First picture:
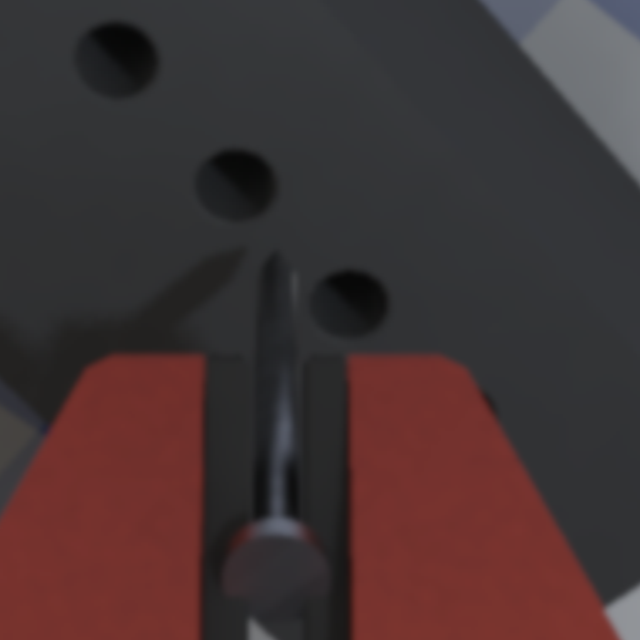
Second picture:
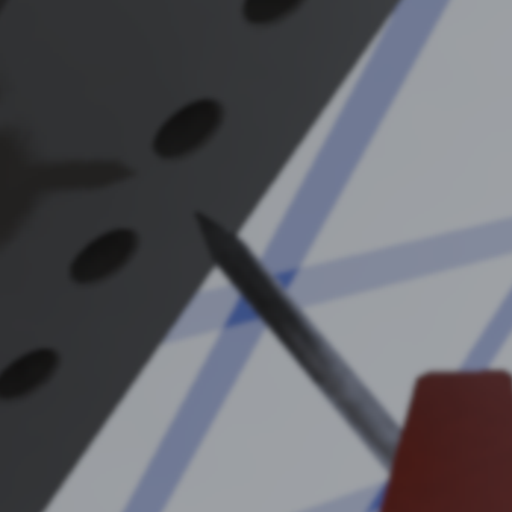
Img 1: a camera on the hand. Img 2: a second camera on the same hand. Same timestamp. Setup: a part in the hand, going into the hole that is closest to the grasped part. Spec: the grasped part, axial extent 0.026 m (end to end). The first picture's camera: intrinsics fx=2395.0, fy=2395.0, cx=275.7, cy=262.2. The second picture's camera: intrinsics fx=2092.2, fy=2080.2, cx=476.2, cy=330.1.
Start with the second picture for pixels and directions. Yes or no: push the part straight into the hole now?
No. Shift the part 2.2 mm to the right and 1.6 mm toward the viewer. Then push it straight in.
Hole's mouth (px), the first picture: (235, 187)
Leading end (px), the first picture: (276, 251)
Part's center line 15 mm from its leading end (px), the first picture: (276, 420)
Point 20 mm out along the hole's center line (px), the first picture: (227, 407)
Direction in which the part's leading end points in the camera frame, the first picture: [0.00, -0.47, 0.88]
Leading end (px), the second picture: (196, 213)
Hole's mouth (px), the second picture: (188, 131)
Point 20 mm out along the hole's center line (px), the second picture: (442, 430)
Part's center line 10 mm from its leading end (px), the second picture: (318, 359)
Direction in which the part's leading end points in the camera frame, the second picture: [-0.61, -0.70, 0.36]
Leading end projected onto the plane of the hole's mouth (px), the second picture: (163, 173)
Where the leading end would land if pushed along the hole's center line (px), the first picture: (276, 224)
